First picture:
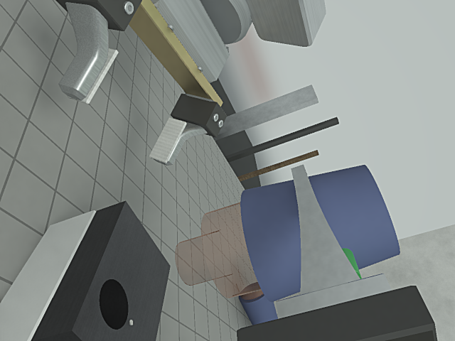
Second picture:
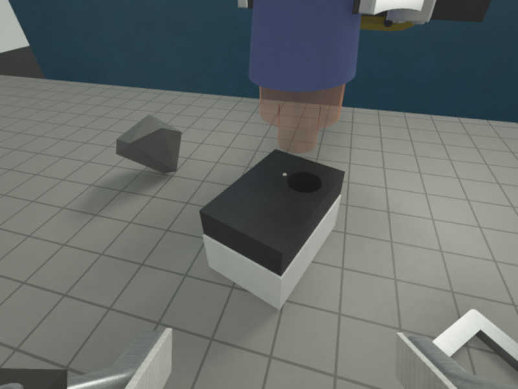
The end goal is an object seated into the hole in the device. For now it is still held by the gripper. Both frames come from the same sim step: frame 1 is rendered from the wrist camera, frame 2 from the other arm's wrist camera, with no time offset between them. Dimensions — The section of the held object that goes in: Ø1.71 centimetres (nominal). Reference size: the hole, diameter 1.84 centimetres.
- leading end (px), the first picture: (184, 263)
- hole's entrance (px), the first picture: (114, 303)
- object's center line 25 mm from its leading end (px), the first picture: (245, 246)
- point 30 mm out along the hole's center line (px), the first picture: (186, 283)
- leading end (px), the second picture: (296, 144)
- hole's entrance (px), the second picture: (304, 182)
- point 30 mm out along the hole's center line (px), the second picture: (309, 129)
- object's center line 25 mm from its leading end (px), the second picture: (301, 86)
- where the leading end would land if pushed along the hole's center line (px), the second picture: (292, 192)
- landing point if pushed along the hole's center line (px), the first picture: (123, 282)

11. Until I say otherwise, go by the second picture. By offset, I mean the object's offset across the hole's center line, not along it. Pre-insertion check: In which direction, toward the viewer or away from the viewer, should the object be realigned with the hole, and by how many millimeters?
Away from the viewer, 9.8 mm

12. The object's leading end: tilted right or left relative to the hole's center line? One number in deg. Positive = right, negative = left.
0

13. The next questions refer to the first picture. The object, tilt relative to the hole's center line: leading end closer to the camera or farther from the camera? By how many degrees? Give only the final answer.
0 degrees

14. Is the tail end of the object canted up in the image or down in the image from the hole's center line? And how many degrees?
0 degrees
